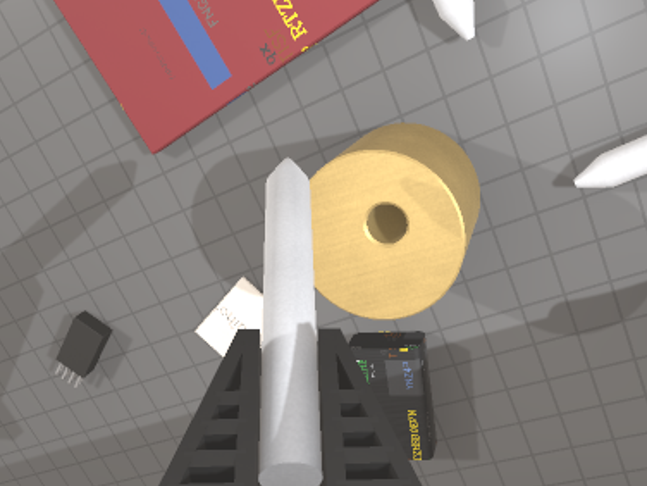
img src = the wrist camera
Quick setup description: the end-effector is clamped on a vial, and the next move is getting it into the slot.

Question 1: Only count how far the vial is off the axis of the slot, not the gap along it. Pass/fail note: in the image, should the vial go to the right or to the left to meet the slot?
To the right
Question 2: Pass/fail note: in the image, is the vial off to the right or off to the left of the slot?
Off to the left
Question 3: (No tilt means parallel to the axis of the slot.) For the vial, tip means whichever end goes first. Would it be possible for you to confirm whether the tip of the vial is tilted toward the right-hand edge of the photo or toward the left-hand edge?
It is tilted toward the left-hand edge.
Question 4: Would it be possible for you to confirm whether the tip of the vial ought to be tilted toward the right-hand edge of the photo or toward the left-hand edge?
It ought to be tilted toward the right-hand edge.
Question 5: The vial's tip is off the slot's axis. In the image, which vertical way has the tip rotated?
Up
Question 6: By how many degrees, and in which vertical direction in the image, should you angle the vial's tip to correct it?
22° down
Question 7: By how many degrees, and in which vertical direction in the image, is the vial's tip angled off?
22° up
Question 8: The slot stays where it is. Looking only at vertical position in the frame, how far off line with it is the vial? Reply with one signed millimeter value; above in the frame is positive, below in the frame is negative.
+20.9 mm
